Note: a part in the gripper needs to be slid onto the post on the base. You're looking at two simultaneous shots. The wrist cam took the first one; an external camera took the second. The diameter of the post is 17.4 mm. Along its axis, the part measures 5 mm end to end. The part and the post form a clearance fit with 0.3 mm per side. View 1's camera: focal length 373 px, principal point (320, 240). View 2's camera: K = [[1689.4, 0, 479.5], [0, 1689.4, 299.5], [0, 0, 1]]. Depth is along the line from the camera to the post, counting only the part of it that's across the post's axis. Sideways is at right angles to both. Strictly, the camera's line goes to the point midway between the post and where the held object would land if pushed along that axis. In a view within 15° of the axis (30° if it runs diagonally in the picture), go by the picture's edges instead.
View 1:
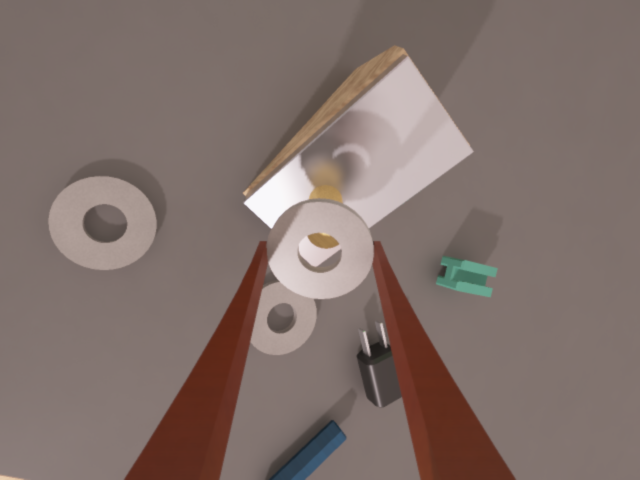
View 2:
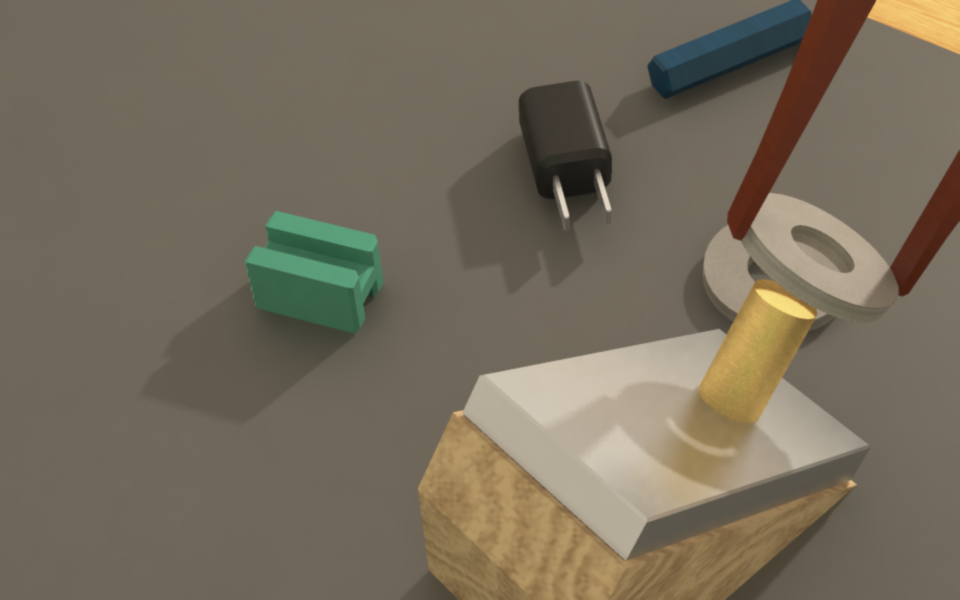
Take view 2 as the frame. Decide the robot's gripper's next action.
Tilt the part's rear end 6.1° left and 4.5° to the far side, pivoting on its leading end. Shift the part 0.0016 m left and 0.0028 m to the near side. Then guide it straight on.

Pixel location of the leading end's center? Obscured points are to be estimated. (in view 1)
(320, 247)

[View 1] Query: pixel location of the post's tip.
(326, 231)

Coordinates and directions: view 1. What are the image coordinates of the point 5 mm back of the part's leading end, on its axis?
(319, 253)

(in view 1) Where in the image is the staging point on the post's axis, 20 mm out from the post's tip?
(327, 257)

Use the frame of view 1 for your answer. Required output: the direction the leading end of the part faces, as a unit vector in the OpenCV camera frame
[0.06, -0.41, 0.91]

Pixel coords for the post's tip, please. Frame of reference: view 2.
(785, 298)

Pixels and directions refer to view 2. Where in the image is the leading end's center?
(811, 264)

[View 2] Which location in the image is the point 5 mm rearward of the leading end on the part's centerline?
(822, 248)

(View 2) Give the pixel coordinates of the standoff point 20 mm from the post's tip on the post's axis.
(822, 231)

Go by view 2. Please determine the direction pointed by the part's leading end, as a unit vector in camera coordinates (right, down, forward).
[-0.44, 0.74, 0.51]

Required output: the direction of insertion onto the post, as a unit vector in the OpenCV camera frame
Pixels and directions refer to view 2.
[-0.37, 0.82, 0.43]

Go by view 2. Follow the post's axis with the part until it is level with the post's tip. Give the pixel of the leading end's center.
(793, 298)

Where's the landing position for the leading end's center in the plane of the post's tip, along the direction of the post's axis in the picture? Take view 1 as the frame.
(320, 235)
